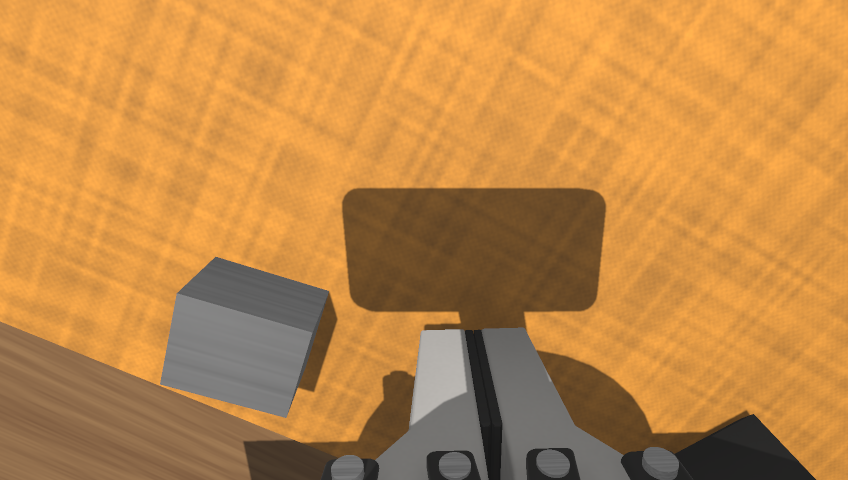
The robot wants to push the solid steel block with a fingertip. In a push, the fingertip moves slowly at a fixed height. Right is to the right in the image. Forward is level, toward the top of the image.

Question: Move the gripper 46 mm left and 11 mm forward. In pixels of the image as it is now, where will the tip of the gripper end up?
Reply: (268, 323)

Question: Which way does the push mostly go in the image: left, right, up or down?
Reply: left

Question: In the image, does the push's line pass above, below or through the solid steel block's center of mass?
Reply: Above it

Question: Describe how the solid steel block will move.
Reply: It slides, and turns counterclockwise by about 20° (seen from above).
